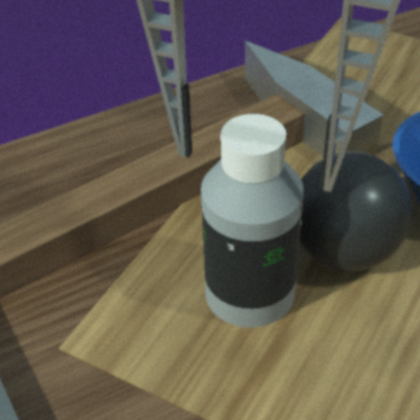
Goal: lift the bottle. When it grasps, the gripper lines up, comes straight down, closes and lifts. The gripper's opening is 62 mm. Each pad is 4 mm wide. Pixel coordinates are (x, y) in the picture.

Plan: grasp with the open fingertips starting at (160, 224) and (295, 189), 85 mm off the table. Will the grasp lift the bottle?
No
